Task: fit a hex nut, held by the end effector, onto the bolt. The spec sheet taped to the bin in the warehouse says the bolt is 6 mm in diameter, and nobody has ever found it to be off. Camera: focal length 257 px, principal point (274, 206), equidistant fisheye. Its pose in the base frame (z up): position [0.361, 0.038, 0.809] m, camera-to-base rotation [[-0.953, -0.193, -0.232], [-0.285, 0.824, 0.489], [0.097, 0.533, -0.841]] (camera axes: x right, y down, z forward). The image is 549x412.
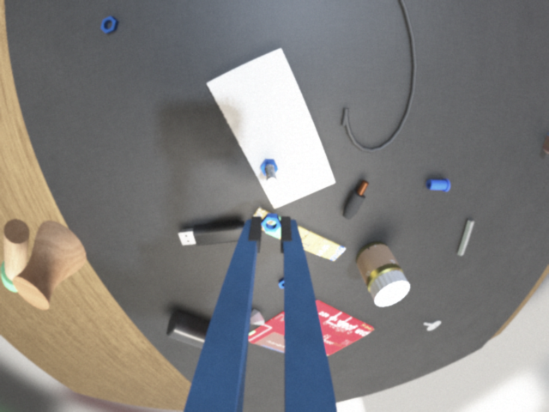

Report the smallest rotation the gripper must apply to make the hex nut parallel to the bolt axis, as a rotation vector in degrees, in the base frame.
[-1, -7, 0]
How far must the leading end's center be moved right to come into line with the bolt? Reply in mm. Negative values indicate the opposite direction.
3.9
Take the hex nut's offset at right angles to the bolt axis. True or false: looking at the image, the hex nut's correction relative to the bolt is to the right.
True
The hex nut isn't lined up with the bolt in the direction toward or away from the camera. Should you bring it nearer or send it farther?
Nearer
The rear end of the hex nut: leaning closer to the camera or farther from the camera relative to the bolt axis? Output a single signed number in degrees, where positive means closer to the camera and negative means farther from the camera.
3
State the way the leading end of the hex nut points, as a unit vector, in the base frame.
[-0.12, 0.01, -0.99]
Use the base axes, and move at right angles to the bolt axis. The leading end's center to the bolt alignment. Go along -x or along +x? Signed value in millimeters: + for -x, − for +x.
-5.9
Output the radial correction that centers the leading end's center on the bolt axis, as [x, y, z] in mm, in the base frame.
[5.9, -22.3, 0.0]
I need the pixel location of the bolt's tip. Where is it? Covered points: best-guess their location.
(272, 182)
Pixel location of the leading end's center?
(271, 220)
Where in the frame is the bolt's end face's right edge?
(277, 181)
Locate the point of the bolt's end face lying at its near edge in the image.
(271, 177)
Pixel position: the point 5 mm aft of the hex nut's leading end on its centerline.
(271, 225)
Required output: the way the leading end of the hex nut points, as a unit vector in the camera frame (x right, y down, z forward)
[0.02, -0.50, 0.87]
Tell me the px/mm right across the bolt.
1.8
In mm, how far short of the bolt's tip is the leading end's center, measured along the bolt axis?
3.1 mm
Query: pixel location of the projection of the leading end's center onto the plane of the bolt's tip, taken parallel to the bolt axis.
(271, 217)
